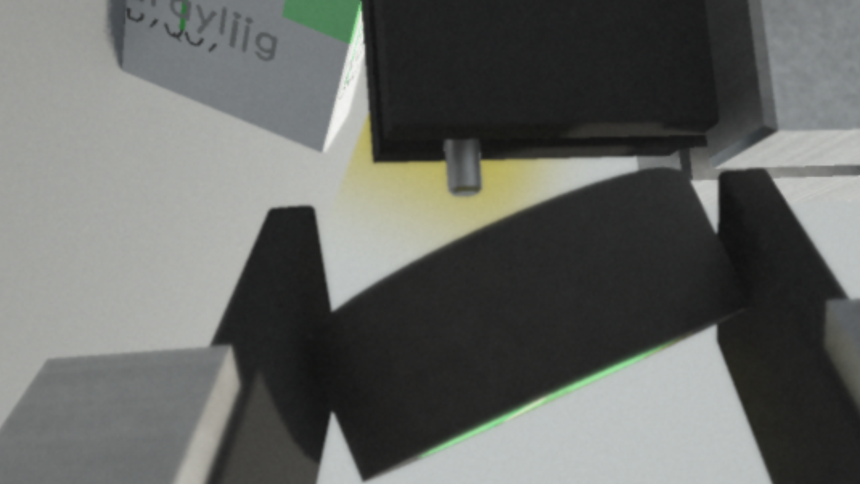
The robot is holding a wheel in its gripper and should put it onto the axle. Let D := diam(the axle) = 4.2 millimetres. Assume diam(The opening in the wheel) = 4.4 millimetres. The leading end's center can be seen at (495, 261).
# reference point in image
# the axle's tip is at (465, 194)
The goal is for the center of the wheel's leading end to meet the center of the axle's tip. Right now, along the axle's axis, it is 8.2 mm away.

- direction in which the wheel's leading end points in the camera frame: [-0.41, -0.90, 0.16]
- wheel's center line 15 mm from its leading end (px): (549, 378)

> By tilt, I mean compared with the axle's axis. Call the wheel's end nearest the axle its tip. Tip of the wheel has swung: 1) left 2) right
1

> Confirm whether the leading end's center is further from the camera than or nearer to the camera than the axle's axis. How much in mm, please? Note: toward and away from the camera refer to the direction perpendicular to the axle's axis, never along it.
further, 0.3 mm
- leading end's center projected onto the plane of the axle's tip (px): (490, 193)

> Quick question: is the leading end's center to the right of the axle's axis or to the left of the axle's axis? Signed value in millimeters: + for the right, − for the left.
3.0

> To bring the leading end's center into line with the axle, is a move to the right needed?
no
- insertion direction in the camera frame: [-0.07, -0.99, 0.16]
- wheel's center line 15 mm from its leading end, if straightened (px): (504, 389)
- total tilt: 20 deg
